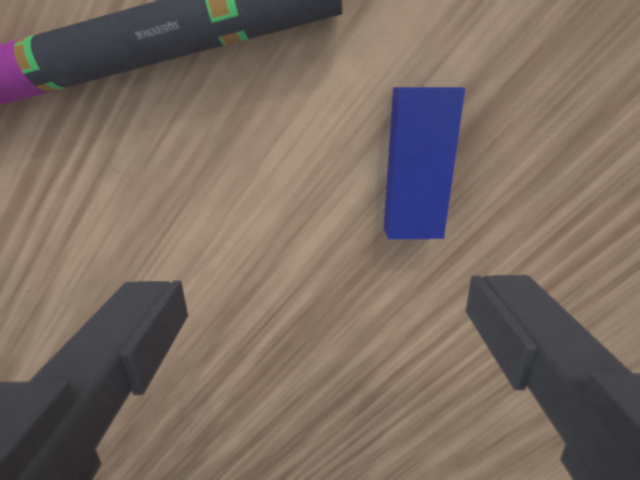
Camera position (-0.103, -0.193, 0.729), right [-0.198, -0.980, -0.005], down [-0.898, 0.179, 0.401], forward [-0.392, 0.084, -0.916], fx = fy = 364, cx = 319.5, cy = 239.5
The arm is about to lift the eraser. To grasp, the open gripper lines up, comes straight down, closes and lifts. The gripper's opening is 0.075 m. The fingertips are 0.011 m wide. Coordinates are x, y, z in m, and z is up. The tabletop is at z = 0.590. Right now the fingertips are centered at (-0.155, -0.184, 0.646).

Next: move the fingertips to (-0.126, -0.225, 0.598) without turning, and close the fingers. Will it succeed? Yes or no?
Yes

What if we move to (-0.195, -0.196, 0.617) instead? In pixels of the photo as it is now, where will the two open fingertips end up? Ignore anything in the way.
(279, 337) and (476, 334)

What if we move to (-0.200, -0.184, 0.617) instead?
(251, 353) and (444, 351)

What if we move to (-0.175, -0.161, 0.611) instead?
(180, 300) and (375, 297)

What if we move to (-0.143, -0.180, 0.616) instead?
(196, 219) and (422, 215)

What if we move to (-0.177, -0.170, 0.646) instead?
(167, 369) and (422, 366)
